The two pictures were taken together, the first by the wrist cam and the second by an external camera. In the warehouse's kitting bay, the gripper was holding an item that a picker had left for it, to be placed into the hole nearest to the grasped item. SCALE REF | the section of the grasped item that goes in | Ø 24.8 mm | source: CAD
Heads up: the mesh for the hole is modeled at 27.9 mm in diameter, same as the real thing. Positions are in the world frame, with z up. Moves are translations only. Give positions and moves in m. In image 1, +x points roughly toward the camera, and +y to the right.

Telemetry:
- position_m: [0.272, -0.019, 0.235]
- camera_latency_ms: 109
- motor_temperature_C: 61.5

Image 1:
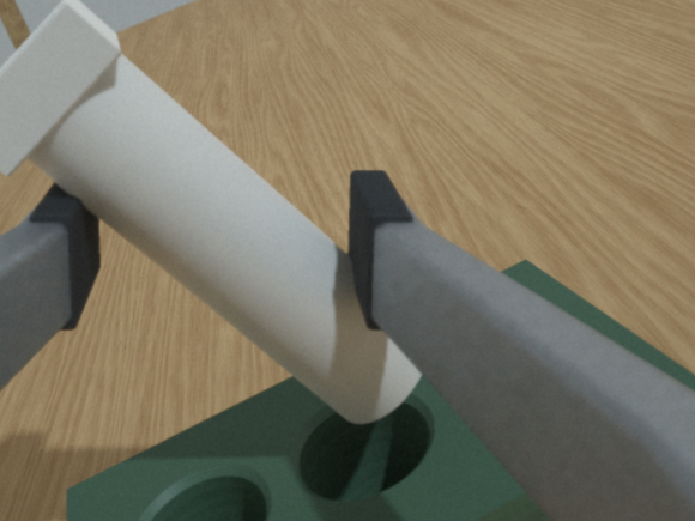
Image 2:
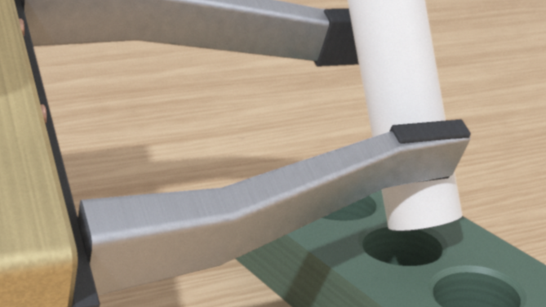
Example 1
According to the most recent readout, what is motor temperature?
61.5 C
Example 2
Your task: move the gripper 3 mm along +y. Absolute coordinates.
[0.272, -0.016, 0.235]
